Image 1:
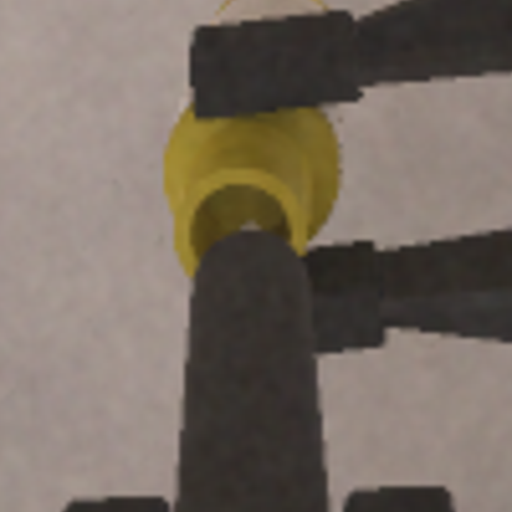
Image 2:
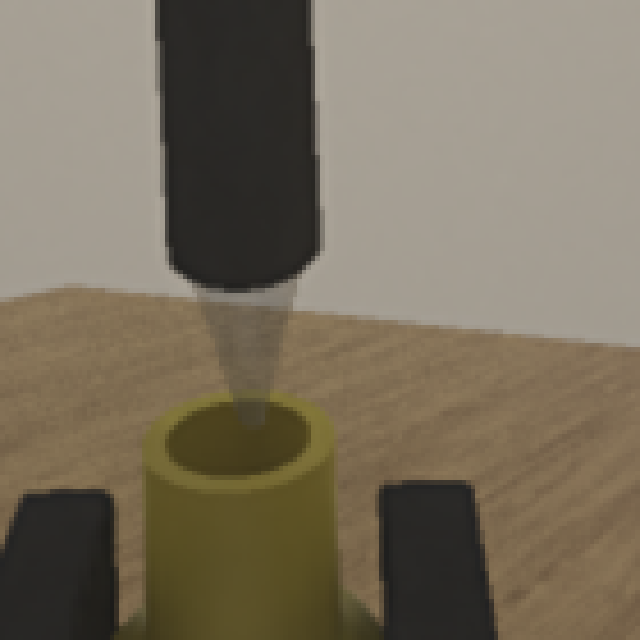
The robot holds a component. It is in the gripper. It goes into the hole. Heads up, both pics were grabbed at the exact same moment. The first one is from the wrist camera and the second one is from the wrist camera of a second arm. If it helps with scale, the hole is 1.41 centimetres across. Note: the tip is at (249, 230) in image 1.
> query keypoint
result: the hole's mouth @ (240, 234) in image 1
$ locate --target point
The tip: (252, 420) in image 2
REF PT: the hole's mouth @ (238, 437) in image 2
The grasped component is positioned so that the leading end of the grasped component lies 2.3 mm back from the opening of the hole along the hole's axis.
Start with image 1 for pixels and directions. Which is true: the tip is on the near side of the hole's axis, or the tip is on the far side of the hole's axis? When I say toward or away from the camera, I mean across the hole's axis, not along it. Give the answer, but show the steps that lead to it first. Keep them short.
Image 1: tip at (249, 230), hole at (240, 234)
Image 2: tip at (252, 420), hole at (238, 437)
Let g be the gap along the axis, d the offset away from image 1's camera, and s the offset to the right in image 1
s ≈ 1.2 mm
In image 1 it looks -0.8 mm out along the axis: 0.42 g + 0.91 d - 0.01 s = -0.8
In image 2 it looks 1.2 mm out along the axis: 0.89 g + 0.17 d - 0.42 s = 1.2
Solving: g = 2.3 mm, d = -1.9 mm
Final answer: Near side
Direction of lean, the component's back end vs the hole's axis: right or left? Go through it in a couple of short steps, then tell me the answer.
Tip at (249, 230)
50 mm back along its center line: (251, 447)
If it were straight, that would be at (210, 450)
The difference has a component of 39.8 px right
At about 9.79 px/mm, that's 39.8 / 9.79 = 4.1 mm
Its back end leans asin(4.1 / 50) = 5° that way, so its tip points left
Final answer: Right
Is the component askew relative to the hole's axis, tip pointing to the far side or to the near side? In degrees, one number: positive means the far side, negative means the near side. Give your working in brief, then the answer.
If it were straight, the component would be seen about 25° from end-on
It's seen about 24° from end-on
Its back end leans 25 - 24 = 1° to the near side, so its tip points to the far side
Final answer: 1
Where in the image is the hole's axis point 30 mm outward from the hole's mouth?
(218, 349)
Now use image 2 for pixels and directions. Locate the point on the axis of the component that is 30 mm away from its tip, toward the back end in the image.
(238, 106)
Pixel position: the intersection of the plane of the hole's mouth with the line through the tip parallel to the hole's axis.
(252, 445)
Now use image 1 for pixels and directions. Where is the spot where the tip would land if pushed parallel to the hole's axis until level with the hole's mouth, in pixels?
(251, 222)
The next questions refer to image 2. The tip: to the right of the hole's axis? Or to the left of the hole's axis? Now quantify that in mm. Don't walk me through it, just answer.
Right, 1.3 mm
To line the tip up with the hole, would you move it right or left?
Left
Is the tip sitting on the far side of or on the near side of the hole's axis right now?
Near side
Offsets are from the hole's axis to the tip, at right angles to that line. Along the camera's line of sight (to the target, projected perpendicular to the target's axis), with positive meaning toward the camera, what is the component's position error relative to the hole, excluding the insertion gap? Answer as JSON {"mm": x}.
{"mm": 1.8}
